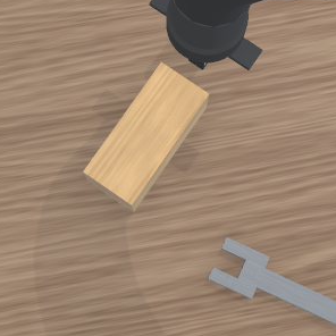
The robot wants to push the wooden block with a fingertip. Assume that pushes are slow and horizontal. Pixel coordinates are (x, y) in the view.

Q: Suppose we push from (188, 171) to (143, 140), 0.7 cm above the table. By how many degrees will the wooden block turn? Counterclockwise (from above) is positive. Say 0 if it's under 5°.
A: 0
